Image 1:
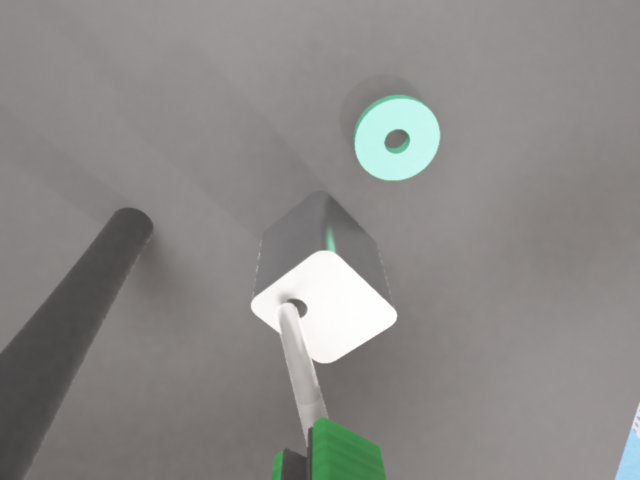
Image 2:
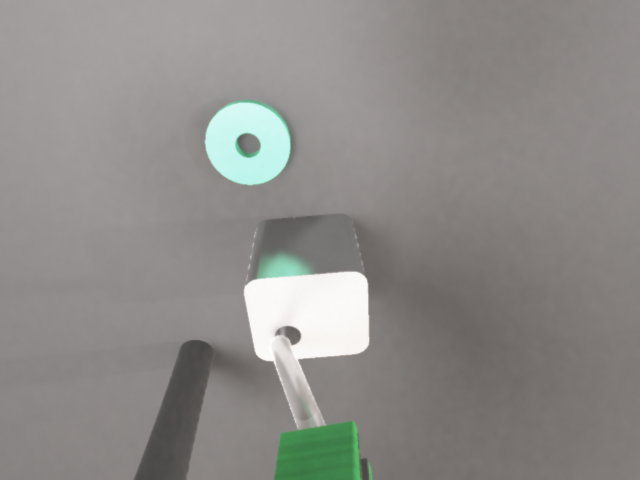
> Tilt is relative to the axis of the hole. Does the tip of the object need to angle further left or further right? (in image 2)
Further right
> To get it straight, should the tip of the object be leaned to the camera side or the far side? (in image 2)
Lean it 6° to the camera side.
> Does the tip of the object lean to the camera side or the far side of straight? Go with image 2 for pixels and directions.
It leans to the far side, by 6°.
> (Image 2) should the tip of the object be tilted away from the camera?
no
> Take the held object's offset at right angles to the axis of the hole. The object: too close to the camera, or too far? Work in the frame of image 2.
Too far
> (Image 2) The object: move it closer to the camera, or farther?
Closer
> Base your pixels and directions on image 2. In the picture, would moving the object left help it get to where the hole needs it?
No
